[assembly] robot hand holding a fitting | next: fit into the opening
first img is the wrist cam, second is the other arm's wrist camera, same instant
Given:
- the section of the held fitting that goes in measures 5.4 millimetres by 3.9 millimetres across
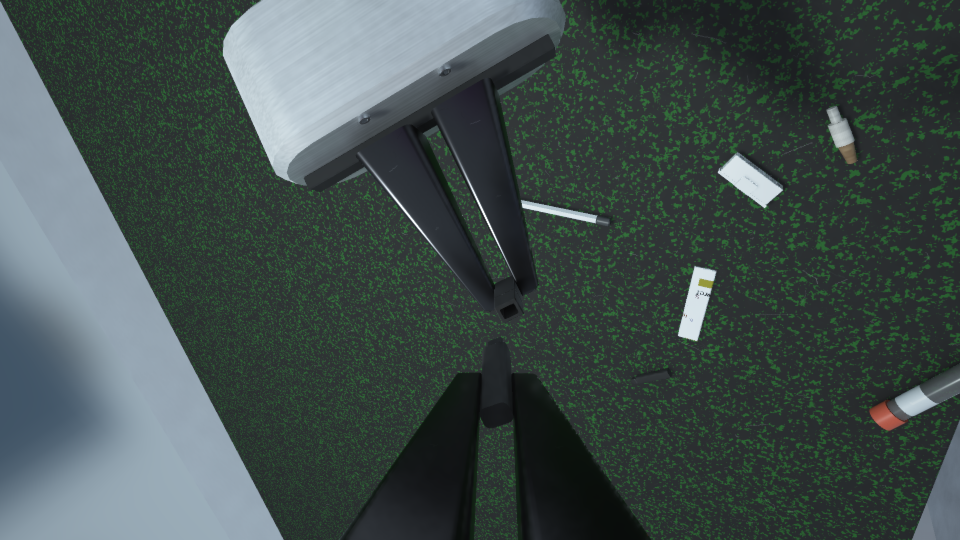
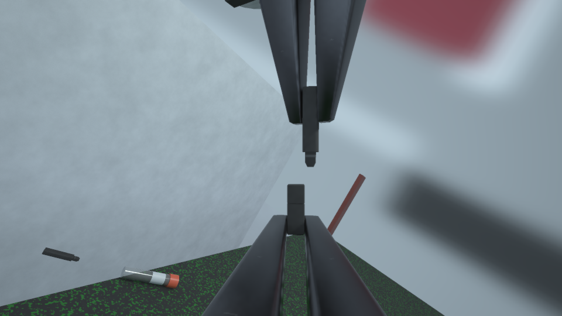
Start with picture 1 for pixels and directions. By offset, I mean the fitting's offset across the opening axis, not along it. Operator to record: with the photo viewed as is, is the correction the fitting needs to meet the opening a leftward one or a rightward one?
Rightward

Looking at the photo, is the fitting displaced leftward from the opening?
Yes

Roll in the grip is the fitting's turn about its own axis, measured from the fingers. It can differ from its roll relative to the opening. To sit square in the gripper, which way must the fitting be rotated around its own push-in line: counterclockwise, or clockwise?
It must be rotated clockwise, by 23 degrees.

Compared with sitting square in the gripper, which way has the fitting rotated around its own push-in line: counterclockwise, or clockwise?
It has rotated counterclockwise, by 23 degrees.

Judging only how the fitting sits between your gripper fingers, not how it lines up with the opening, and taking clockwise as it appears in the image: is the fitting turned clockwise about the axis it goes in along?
No

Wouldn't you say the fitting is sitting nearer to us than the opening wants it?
No
